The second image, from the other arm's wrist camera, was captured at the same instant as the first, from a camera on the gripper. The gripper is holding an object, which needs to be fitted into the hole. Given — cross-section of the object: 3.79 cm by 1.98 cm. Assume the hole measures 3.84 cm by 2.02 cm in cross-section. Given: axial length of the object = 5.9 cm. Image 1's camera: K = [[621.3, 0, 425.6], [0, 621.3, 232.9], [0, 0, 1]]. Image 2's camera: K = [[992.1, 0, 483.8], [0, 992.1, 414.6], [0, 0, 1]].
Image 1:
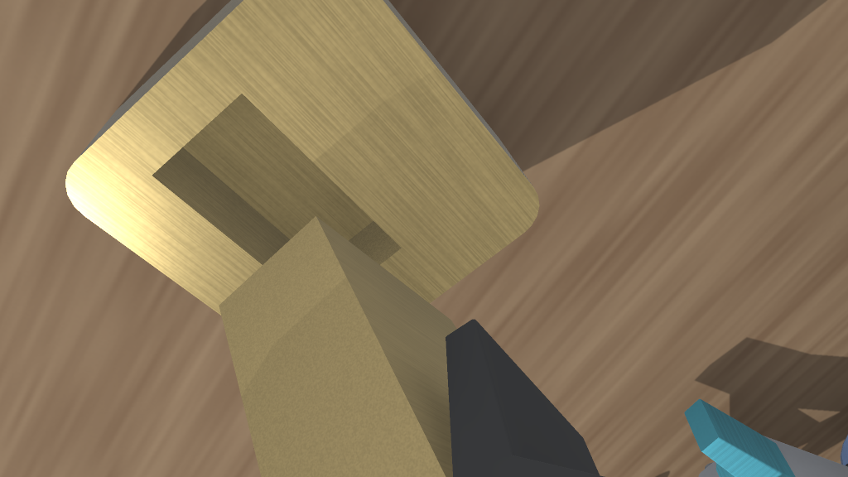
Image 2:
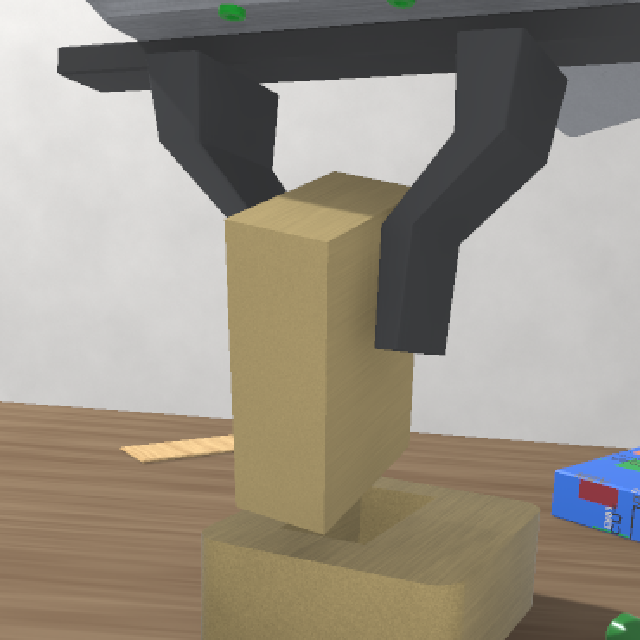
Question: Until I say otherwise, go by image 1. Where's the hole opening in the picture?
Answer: (285, 214)
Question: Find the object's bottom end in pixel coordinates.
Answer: (348, 313)
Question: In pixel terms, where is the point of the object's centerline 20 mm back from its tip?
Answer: (391, 406)
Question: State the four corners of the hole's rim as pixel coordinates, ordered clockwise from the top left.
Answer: (151, 175), (241, 93), (401, 247), (319, 311)
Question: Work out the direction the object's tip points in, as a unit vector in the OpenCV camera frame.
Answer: [-0.40, -0.57, 0.72]
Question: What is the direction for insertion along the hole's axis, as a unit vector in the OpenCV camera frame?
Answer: [-0.16, -0.50, 0.85]
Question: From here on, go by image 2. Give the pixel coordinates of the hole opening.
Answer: (363, 511)
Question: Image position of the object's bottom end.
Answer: (327, 474)
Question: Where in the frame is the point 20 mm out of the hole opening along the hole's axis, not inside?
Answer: (366, 426)
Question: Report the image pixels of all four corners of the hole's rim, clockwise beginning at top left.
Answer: (279, 528), (361, 484), (436, 497), (364, 544)
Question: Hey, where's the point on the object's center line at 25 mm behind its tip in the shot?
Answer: (329, 368)
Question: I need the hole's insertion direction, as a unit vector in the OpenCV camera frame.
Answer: [-0.07, 0.98, 0.21]
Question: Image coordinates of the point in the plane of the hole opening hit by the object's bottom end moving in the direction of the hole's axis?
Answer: (325, 531)
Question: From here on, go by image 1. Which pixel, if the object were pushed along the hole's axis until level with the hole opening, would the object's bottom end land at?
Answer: (344, 272)
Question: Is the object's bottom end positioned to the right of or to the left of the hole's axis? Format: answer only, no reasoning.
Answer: Right
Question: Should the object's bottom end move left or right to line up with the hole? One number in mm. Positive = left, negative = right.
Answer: 10.3
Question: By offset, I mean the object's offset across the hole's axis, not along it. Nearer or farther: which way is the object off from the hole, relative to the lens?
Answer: Farther
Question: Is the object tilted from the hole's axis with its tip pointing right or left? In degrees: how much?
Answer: 15 deg left
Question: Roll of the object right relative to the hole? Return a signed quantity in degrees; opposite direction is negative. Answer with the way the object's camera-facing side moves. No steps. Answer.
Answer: 0
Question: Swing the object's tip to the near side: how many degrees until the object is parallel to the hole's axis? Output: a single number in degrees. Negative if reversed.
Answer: -7
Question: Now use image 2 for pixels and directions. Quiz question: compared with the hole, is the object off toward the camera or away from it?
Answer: Toward it
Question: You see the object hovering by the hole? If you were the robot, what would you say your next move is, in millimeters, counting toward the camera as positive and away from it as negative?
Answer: -13.8 mm
